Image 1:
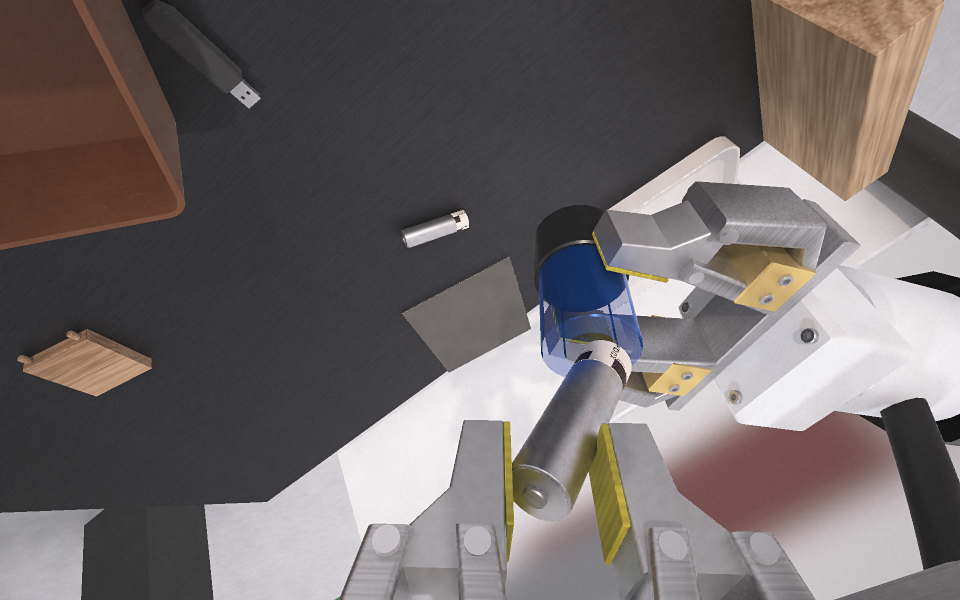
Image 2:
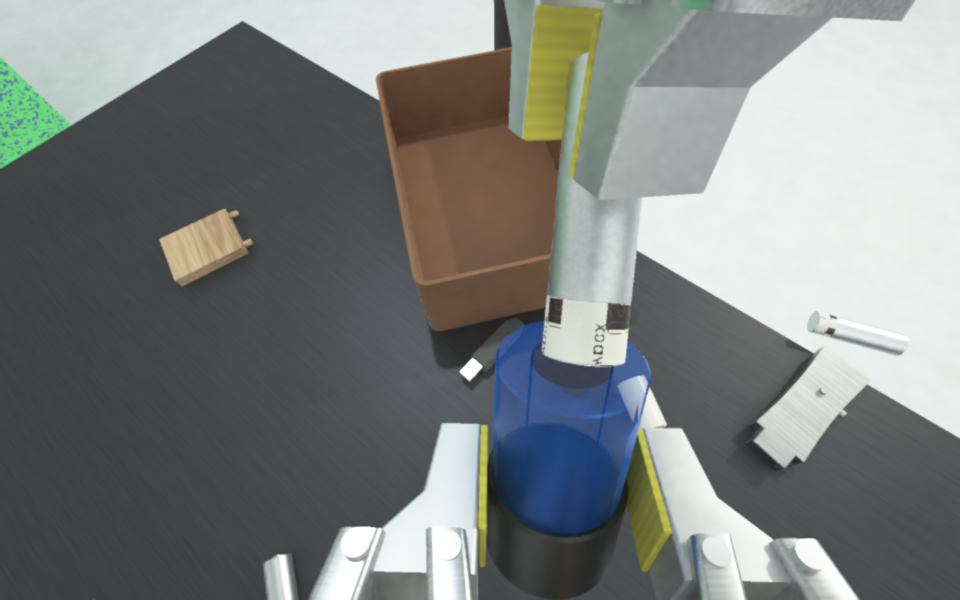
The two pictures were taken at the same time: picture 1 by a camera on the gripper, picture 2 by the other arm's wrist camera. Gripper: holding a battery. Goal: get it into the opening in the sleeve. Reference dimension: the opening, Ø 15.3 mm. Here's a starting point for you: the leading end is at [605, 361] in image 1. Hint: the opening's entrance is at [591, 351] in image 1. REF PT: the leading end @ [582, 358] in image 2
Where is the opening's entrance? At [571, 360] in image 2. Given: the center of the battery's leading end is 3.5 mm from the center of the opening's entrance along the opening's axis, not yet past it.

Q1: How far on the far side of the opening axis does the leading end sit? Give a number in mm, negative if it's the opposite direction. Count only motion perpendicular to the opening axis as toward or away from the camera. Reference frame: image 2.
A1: -3

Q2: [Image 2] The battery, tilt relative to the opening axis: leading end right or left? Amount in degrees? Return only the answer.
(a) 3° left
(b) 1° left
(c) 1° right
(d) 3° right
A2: d

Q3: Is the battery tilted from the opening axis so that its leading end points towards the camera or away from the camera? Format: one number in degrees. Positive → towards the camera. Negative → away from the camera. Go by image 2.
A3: 28
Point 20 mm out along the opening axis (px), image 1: [599, 410]
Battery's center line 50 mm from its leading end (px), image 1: [536, 495]
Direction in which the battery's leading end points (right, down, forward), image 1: [0.48, -0.42, 0.77]
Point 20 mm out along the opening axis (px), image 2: [585, 265]
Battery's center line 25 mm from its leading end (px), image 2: [596, 215]
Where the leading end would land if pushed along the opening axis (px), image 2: [579, 373]
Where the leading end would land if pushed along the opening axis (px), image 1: [604, 352]

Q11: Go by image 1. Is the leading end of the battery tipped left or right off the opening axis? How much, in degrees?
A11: Right, 20°
